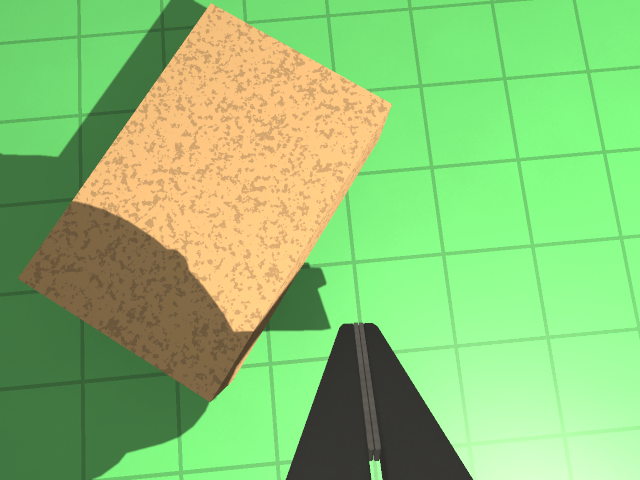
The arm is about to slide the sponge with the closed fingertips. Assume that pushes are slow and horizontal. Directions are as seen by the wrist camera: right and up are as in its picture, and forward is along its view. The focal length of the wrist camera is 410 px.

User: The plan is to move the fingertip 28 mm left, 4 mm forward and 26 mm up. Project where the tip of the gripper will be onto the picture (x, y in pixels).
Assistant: [256, 229]

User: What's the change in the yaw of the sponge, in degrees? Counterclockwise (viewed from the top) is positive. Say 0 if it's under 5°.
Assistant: 0

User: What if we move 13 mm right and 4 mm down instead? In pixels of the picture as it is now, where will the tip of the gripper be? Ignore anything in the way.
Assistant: [408, 342]

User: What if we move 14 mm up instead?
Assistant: [358, 276]

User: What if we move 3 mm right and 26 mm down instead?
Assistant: [369, 424]

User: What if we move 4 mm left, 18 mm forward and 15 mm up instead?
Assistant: [338, 266]

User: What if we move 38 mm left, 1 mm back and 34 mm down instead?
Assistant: [214, 457]
